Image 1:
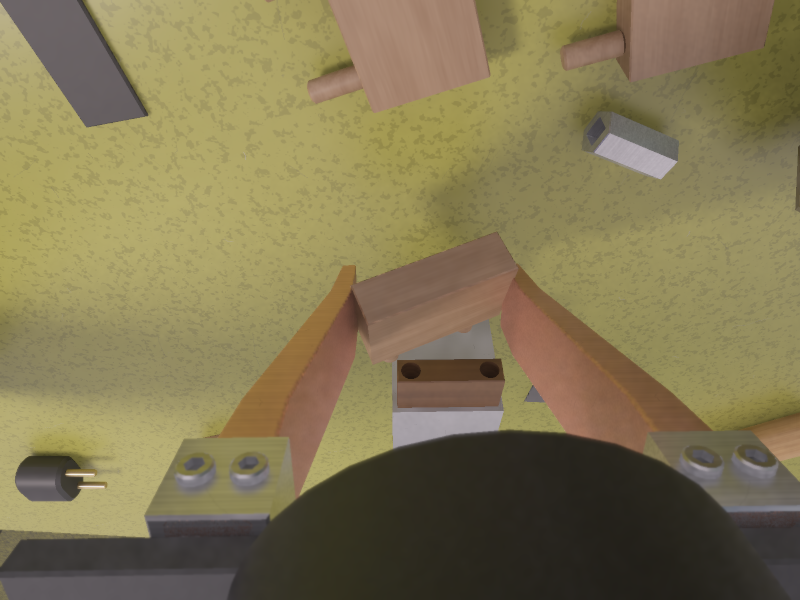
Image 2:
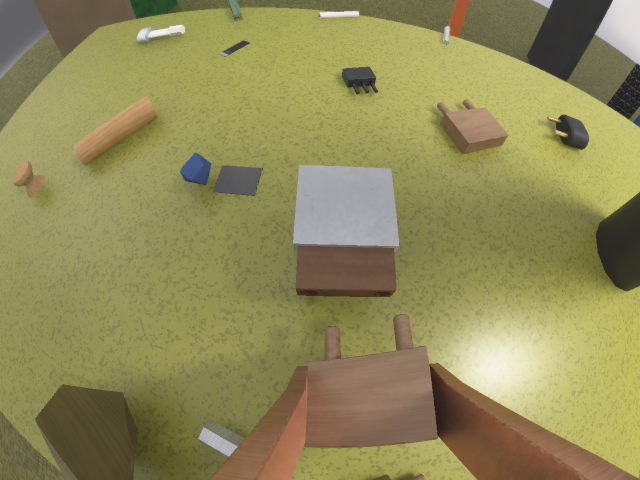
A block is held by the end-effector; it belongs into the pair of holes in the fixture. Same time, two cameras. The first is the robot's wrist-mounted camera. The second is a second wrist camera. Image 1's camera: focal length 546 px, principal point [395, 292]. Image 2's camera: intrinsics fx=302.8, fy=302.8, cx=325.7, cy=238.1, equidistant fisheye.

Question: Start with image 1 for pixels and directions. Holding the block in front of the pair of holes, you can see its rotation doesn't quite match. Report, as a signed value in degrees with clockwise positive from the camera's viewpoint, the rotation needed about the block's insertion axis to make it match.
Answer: +21.7 degrees

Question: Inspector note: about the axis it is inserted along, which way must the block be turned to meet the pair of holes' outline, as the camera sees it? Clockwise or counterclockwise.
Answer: clockwise

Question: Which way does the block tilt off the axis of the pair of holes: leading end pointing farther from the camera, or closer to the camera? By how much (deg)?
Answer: 15.6° farther

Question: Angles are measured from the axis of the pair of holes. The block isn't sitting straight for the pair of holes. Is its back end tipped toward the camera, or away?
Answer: Toward

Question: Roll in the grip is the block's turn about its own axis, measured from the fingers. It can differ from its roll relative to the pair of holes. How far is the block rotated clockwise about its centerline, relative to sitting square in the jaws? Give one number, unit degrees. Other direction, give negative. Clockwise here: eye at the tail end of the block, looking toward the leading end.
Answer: -21.7

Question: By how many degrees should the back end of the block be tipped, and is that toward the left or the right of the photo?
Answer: 1.9°, toward the left.

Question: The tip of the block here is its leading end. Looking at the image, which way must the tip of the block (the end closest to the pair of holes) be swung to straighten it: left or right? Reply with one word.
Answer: right

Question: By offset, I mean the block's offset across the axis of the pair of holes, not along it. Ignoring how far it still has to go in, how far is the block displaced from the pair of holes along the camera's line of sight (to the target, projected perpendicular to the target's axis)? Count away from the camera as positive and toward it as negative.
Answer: +4.5 mm
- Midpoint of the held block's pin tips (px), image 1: [426, 339]
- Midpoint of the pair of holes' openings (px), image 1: [450, 370]
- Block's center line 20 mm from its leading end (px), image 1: [429, 317]
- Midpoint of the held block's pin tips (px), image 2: [365, 323]
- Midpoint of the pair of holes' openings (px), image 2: [345, 293]
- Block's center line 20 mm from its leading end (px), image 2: [368, 369]
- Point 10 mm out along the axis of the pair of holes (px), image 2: [345, 318]
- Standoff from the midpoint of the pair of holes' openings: 10.9 mm
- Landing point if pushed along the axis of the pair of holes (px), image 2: [365, 297]
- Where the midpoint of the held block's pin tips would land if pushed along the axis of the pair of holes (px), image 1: [425, 357]

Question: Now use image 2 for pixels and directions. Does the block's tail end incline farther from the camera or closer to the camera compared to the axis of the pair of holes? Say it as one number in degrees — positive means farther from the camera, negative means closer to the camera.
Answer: -15.6

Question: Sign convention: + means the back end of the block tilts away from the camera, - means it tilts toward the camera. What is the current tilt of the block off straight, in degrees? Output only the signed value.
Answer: -15.6
